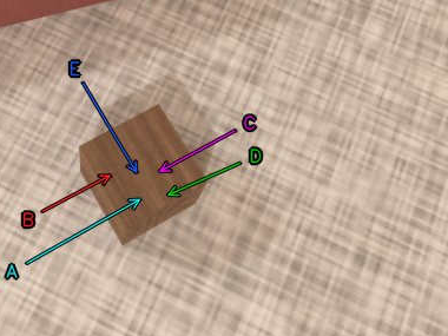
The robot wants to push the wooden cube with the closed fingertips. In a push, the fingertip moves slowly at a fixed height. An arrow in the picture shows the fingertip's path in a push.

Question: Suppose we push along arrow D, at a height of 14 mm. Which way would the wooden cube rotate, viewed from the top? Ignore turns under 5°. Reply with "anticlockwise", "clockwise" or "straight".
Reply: clockwise
